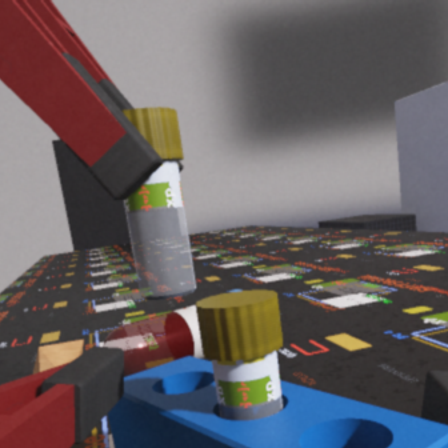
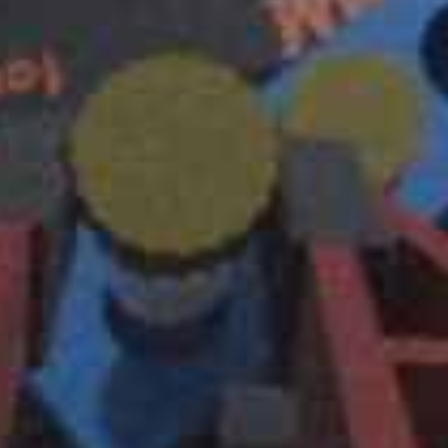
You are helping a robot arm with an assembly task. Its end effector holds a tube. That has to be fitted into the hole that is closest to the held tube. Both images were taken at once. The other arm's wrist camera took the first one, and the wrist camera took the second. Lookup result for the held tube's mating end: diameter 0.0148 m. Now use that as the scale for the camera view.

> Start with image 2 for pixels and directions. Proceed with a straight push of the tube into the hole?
Yes. It's lined up and straight, so guide it straight in.
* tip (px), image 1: [169, 294]
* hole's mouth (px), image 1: [184, 382]
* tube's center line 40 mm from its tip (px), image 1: [143, 137]
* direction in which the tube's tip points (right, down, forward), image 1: [0.13, 0.97, 0.22]
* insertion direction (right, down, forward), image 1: [0.13, 0.97, 0.22]
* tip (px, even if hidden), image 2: [167, 264]
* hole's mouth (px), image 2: [165, 301]
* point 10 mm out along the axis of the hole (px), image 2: [167, 286]
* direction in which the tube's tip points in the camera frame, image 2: [0.02, 0.38, 0.93]
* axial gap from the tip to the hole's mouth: 24.8 mm
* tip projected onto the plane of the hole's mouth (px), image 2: [164, 303]
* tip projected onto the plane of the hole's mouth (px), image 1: [183, 382]
